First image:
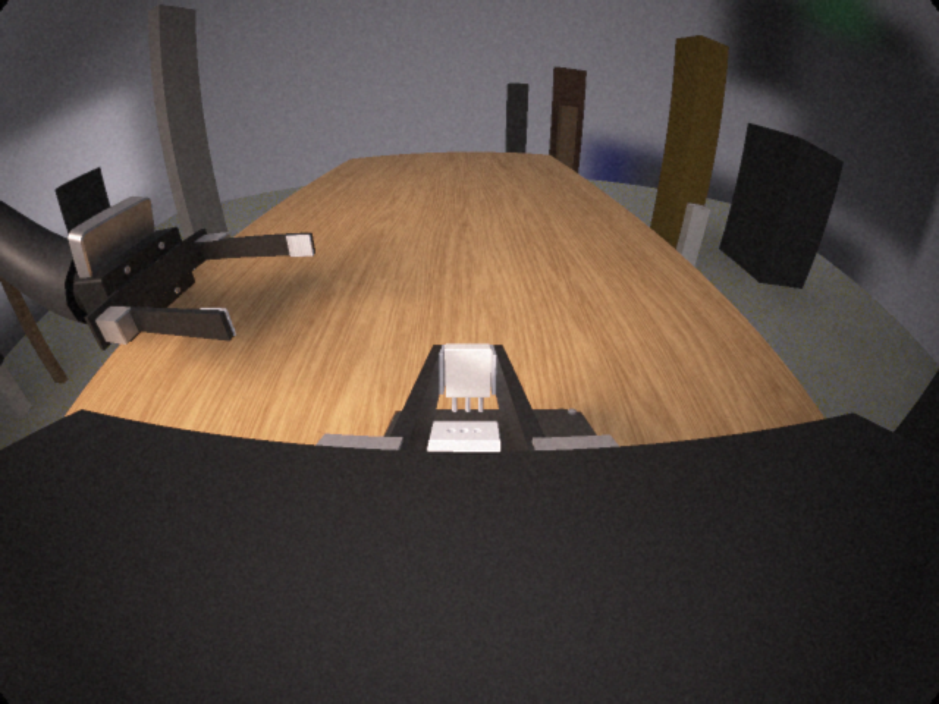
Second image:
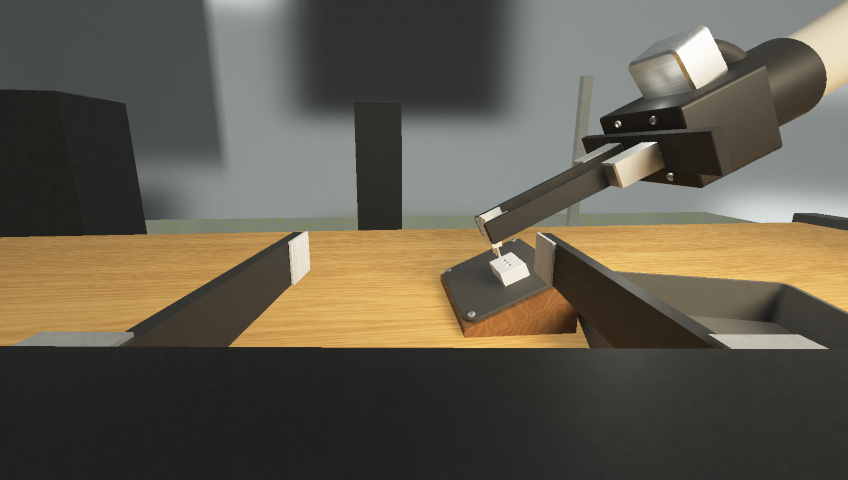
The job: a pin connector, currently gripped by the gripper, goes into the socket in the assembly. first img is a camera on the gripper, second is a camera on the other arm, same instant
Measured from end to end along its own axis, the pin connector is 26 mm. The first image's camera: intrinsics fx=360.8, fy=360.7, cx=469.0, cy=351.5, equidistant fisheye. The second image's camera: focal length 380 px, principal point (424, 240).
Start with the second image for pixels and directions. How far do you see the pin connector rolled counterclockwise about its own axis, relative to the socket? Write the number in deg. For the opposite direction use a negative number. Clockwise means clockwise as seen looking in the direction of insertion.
1

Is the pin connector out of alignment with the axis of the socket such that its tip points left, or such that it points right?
Left

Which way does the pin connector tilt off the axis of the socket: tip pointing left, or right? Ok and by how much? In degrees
6 degrees left

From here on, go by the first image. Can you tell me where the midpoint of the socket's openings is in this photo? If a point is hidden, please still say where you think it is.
(464, 430)

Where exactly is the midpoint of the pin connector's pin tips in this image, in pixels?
(467, 410)

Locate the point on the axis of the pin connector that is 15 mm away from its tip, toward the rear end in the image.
(467, 375)

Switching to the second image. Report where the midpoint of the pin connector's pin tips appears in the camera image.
(497, 254)

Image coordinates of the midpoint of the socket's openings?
(506, 262)

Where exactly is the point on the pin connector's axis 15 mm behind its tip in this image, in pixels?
(491, 233)

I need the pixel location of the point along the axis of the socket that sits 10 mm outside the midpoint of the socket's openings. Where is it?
(500, 249)

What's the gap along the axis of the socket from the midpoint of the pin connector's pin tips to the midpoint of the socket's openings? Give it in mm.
7 mm

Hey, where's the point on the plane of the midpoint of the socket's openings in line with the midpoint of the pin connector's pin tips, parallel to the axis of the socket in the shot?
(501, 264)

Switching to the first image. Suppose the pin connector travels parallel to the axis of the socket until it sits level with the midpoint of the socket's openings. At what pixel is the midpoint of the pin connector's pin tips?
(467, 427)
